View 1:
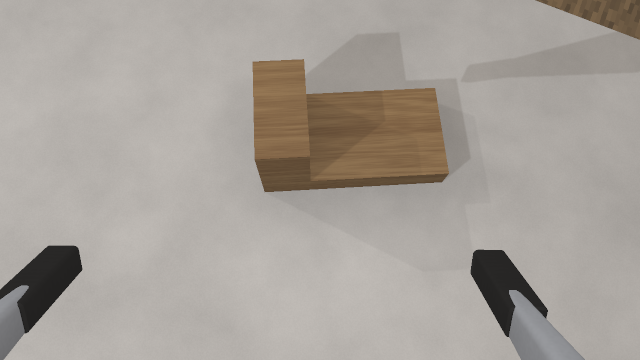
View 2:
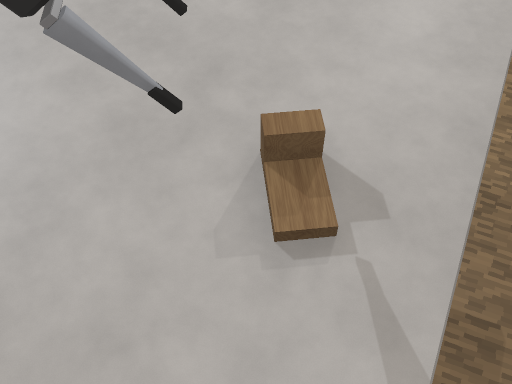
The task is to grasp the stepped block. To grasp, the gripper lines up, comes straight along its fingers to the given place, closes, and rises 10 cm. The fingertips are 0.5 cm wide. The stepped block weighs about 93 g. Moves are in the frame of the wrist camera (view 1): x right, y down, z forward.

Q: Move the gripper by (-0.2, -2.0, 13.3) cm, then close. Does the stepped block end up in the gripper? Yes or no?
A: No

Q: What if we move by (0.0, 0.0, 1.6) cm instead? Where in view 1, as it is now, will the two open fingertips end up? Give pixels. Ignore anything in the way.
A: (108, 248) and (454, 251)

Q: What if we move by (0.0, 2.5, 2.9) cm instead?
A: (124, 319) and (444, 322)

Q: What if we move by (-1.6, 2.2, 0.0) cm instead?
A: (21, 338) and (412, 342)

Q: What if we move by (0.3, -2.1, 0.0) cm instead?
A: (92, 180) and (481, 185)

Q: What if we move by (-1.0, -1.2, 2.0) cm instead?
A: (81, 211) and (418, 215)
